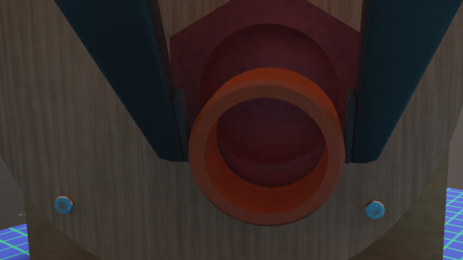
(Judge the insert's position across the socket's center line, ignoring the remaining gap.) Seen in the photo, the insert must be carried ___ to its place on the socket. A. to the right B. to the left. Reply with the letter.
B
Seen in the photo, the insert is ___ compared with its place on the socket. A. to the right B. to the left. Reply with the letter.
A
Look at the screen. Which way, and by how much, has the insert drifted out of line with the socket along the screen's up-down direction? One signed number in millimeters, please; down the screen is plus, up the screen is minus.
+10.7 mm
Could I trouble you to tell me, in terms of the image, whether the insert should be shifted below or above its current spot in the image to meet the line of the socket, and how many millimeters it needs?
Above, 10.7 mm
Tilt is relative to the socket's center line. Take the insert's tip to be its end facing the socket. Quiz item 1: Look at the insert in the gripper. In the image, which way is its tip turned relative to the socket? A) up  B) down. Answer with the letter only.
A
